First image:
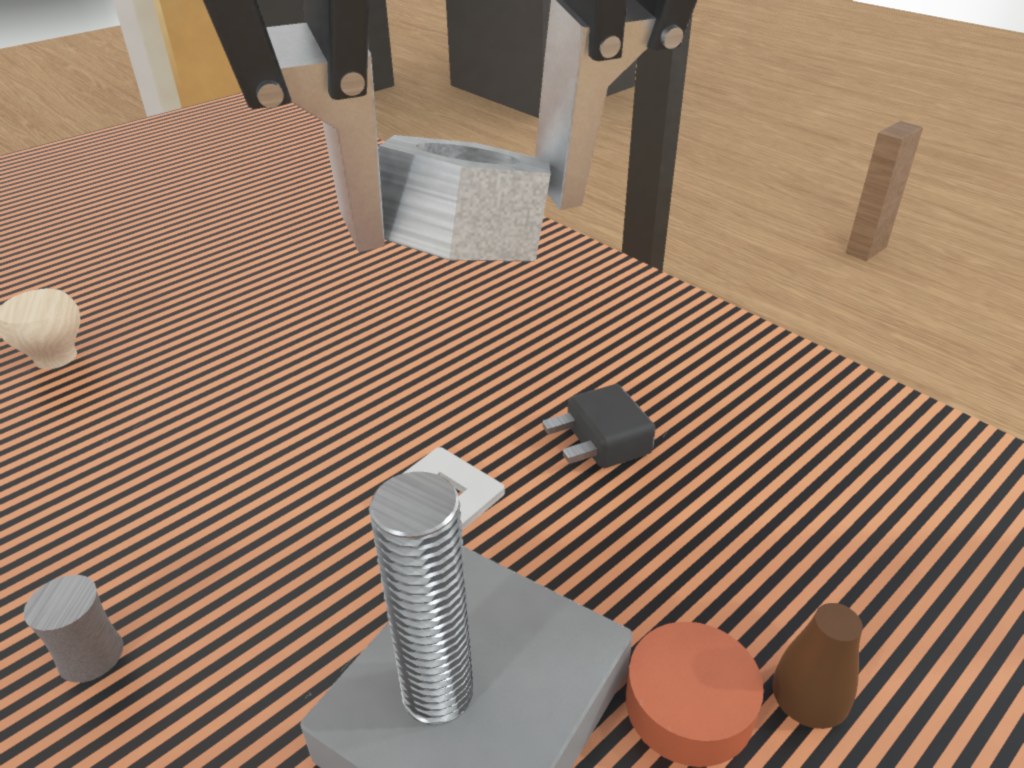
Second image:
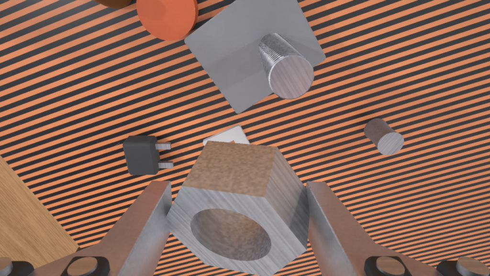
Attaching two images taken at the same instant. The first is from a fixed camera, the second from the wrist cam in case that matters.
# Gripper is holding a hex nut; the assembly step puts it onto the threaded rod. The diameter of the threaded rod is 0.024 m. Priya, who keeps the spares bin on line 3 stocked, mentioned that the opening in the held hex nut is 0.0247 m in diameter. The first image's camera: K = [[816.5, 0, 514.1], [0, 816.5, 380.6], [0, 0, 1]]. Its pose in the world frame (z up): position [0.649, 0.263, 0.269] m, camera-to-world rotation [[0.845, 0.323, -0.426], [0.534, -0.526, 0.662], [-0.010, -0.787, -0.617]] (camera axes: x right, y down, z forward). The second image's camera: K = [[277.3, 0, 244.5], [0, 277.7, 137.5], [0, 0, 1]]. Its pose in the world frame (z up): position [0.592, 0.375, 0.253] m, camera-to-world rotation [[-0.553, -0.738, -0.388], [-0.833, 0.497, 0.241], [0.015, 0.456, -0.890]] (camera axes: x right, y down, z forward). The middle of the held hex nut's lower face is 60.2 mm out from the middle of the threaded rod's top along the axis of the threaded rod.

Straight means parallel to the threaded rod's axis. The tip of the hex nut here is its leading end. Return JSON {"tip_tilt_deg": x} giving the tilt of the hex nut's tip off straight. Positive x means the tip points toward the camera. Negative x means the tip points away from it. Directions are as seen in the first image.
{"tip_tilt_deg": 14}

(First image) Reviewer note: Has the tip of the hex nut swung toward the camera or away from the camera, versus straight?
The tip has swung 14° toward the camera.

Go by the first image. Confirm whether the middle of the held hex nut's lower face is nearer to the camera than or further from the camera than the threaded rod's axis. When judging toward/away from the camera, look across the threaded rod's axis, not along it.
further

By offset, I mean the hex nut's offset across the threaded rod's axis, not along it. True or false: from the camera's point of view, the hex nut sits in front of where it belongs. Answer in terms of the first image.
False

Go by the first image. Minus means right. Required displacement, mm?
16.6 mm

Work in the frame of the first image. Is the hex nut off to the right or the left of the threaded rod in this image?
The right

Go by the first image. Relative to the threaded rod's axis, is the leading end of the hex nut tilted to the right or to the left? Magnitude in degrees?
11° left

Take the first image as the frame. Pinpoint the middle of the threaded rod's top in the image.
(414, 500)

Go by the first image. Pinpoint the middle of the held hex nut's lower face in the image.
(457, 238)

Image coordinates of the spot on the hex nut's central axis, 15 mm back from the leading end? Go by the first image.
(465, 176)

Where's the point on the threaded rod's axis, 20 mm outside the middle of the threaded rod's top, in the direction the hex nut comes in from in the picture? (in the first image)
(407, 444)

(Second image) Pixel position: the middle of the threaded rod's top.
(291, 78)

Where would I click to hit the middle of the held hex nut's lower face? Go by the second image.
(246, 186)

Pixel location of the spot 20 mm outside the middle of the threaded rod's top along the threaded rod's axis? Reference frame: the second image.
(298, 90)

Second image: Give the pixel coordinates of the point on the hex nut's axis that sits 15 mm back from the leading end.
(234, 221)

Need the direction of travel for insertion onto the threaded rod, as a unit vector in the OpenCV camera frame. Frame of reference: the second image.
[-0.01, -0.46, 0.89]

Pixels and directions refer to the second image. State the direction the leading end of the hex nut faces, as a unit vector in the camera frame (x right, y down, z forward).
[0.24, -0.59, 0.77]

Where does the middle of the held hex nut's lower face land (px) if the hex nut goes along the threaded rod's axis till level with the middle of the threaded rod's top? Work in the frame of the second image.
(244, 118)

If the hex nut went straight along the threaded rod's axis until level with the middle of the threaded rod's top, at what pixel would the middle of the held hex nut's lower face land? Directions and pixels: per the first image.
(468, 424)
